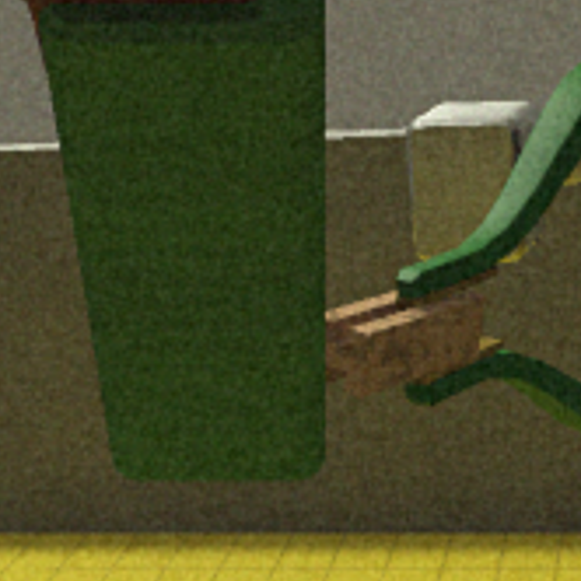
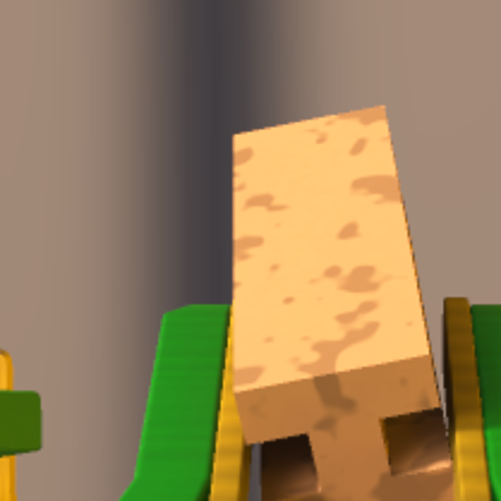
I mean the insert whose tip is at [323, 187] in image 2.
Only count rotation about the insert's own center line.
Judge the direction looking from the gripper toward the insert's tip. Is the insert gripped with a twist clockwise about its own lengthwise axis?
No

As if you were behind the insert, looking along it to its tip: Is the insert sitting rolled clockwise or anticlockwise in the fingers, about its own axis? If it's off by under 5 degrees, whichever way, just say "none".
Anticlockwise

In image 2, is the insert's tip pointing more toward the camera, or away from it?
Away
